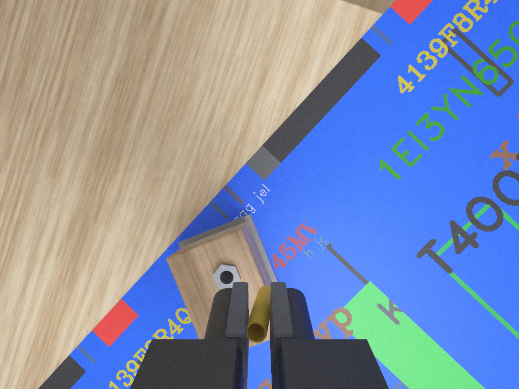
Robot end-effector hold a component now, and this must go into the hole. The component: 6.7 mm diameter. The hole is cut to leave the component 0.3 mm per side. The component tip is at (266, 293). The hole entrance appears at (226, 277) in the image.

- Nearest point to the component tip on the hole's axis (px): (212, 304)
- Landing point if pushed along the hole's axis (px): (268, 269)
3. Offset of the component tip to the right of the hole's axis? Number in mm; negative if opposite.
19.6
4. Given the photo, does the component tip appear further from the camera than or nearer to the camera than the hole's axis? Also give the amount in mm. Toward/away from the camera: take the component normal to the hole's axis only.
Nearer, 11.2 mm
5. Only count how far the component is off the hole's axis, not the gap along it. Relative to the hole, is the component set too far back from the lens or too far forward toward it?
Too far forward toward the lens, 11.2 mm.
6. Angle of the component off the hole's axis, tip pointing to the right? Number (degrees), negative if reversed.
3.8
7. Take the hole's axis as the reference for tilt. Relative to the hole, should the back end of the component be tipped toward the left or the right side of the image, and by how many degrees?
Toward the right side, 3.8 degrees
